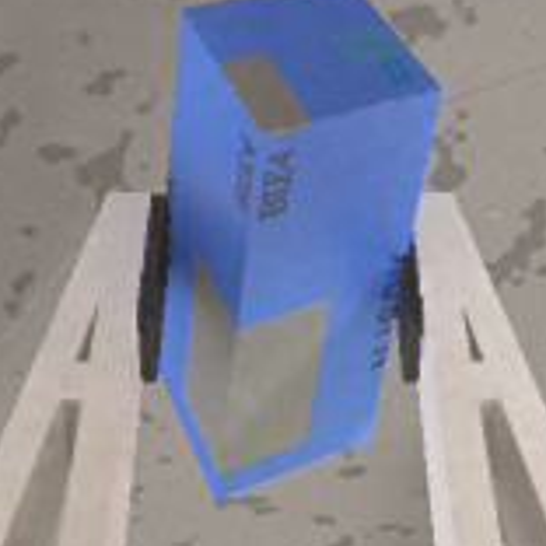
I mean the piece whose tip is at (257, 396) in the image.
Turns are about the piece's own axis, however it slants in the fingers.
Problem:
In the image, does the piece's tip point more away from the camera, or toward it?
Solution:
away
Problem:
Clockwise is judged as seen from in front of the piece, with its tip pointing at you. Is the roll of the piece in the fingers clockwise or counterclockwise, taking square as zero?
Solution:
clockwise
